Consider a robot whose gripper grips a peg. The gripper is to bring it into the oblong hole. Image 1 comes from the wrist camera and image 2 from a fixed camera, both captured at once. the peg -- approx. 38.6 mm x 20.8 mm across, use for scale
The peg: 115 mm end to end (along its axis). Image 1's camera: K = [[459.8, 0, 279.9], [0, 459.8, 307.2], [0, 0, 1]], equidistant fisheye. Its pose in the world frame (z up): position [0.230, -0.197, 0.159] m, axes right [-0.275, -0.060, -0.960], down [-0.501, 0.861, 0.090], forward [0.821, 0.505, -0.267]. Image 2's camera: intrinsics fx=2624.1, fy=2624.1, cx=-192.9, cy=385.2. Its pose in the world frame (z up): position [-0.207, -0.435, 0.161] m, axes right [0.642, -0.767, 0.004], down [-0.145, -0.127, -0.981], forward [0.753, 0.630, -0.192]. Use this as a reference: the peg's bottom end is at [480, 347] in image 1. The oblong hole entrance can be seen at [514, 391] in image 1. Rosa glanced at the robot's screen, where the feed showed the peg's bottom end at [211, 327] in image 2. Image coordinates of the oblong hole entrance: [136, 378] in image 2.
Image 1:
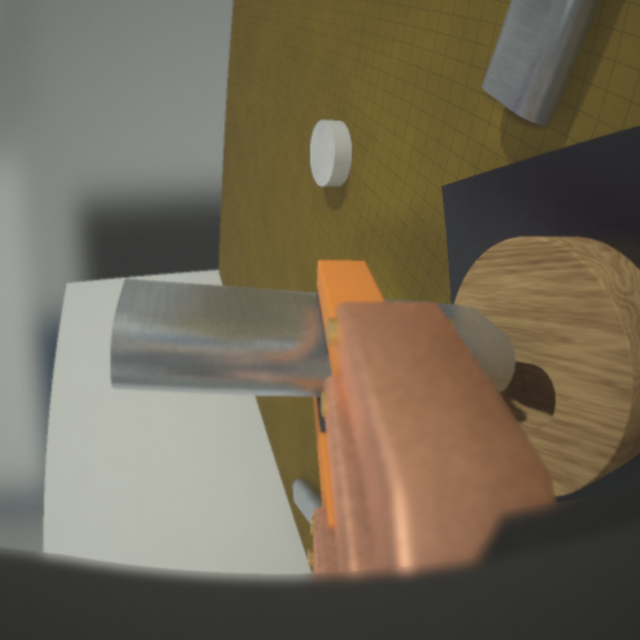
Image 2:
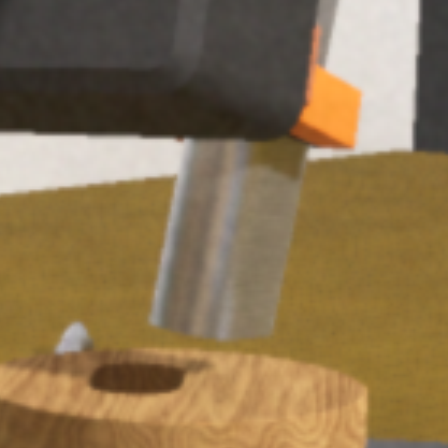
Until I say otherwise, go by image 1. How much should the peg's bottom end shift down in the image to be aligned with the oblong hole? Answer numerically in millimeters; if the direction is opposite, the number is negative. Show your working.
Tip at [480, 347], oblong hole at [514, 391]
Gap along the axis ≈ 11.9 mm
Pushed straight in, it lands at [504, 343]
Its miss has a component of 49.2 px up in the image
Scale that way ≈ 2.81 px/mm
Offset = 49.2 / 2.81 = 17.5 mm
Answer: 17.5
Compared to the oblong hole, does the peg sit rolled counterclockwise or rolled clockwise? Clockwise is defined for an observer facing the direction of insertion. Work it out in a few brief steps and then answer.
Across its tip, its midline runs from [470, 373] to [490, 321]
Matched to the oblong hole, that would run from [477, 378] to [483, 317]
So it's rolled about 25° clockwise
Answer: Clockwise
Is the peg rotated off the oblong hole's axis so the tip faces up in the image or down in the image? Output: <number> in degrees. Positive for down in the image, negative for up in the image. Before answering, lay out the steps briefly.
Tip at [480, 347]
50 mm back along its center line: [347, 342]
If it were straight, that would be at [349, 369]
The difference has a component of 26.6 px up in the image
At about 3.37 px/mm, that's 26.6 / 3.37 = 7.9 mm
Its rear end leans asin(7.9 / 50) = 9° that way, so its tip points down in the image
Answer: 9
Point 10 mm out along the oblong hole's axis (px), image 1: [494, 397]
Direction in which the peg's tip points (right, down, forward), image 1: [0.97, 0.07, 0.24]
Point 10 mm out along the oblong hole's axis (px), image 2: [138, 336]
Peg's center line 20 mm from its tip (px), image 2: [227, 245]
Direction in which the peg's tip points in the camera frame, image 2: [-0.16, 0.97, 0.19]
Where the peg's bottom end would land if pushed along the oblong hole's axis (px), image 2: [209, 377]
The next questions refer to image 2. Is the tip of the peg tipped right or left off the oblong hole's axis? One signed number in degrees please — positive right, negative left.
-9
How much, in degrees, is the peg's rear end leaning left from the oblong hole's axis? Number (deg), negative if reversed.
-9
